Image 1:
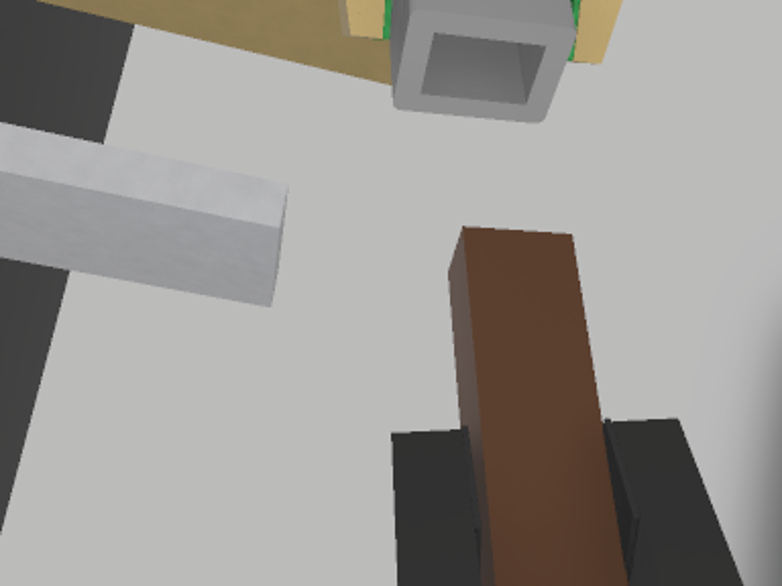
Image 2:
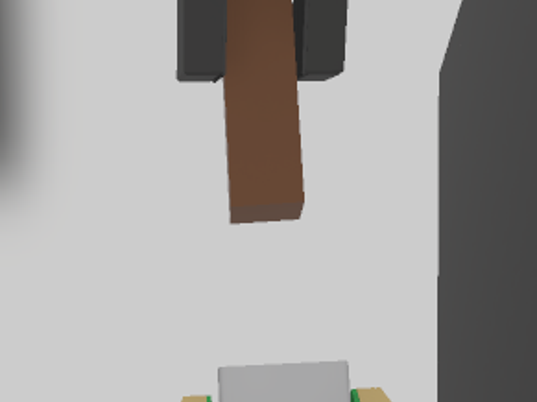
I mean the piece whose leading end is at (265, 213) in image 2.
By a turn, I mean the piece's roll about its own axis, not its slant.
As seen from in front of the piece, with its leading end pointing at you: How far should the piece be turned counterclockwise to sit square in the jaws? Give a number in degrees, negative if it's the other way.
-8.9
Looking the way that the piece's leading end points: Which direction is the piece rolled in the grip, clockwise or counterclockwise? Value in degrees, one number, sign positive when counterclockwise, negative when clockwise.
-8.9
